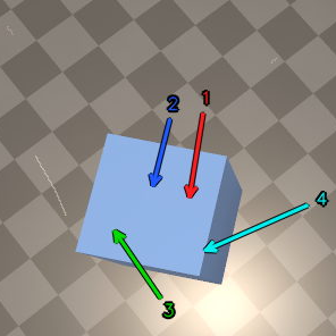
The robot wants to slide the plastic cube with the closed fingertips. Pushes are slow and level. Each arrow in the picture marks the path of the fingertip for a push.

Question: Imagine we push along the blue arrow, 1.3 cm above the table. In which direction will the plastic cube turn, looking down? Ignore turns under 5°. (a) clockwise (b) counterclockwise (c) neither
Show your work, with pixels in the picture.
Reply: The push goes from [169, 119] to [153, 184].
In the picture, it goes mostly down.
The center of mass is at [170, 216]. Projected to the push's height, it's at [178, 223].
The push's line passes left of the center of mass.
Pushing down, left of the center of mass, turns it counterclockwise.
Answer: b
